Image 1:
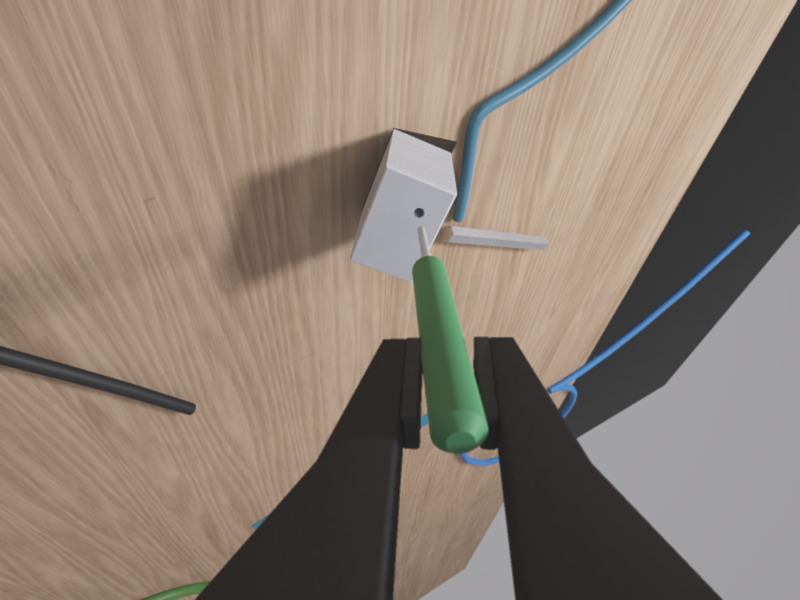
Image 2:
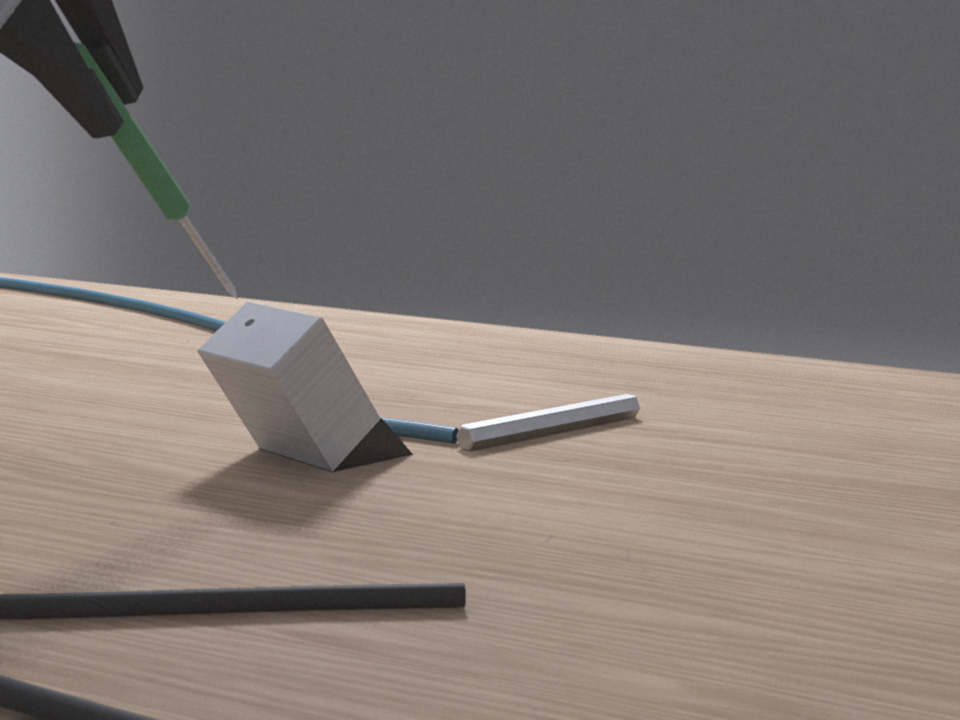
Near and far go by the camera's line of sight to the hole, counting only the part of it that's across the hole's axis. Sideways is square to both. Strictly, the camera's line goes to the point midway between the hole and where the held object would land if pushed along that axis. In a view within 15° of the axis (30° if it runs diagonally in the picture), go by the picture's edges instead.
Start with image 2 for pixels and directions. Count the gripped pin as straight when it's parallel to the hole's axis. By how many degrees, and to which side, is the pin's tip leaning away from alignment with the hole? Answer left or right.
2 degrees, right
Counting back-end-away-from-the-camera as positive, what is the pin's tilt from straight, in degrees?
7 degrees
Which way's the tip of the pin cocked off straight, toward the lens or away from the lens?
Toward
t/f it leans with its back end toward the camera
false
